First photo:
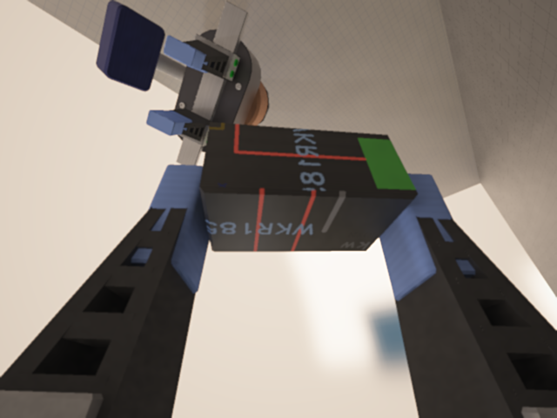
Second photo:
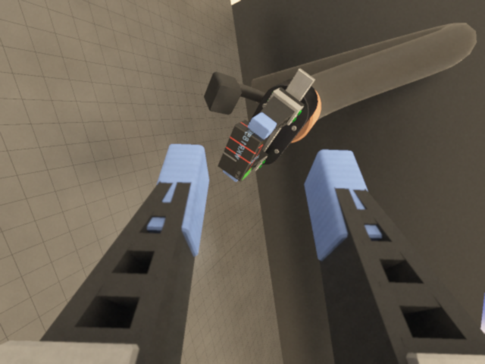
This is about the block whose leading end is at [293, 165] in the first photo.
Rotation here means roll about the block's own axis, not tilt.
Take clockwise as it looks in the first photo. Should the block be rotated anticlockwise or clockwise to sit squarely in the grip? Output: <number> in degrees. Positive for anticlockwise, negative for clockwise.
6
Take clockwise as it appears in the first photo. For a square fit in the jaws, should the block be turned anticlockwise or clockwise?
anticlockwise
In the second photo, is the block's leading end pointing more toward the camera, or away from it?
toward
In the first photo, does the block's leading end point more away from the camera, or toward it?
away
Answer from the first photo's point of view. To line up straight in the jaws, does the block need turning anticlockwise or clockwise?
anticlockwise
